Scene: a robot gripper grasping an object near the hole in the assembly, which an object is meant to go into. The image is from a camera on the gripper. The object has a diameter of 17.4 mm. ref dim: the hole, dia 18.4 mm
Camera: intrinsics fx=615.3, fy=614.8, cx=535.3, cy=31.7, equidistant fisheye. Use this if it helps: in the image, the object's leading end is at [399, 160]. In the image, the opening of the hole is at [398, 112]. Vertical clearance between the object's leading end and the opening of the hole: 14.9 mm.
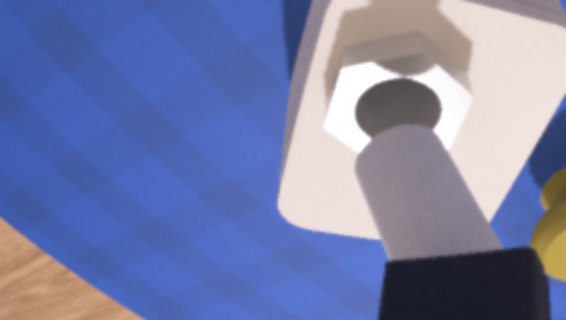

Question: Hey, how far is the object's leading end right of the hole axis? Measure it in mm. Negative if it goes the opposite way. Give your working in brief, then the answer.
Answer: Tip at [399, 160], hole at [398, 112]
Gap along the axis ≈ 14.9 mm
Pushed straight in, it lands at [395, 107]
Its miss has a component of 2.6 px left
Scale that way ≈ 4.89 px/mm
Offset = 2.6 / 4.89 = 0.5 mm
=> -0.5
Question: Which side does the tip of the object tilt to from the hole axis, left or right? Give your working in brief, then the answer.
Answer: Tip at [399, 160]
20 mm back along its center line: [439, 242]
If it were straight, that would be at [409, 248]
The difference has a component of 30.7 px right
At about 6.14 px/mm, that's 30.7 / 6.14 = 5.0 mm
Its rear end leans asin(5.0 / 20) = 14° that way, so its tip points left
=> Left
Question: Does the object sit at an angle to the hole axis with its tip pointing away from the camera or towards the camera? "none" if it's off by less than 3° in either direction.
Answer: none
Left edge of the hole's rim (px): [353, 116]
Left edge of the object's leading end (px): [354, 172]
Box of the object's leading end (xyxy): [354, 124, 443, 193]
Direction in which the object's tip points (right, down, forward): [-0.46, -0.53, 0.71]
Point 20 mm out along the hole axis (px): [405, 186]
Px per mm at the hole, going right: 4.9
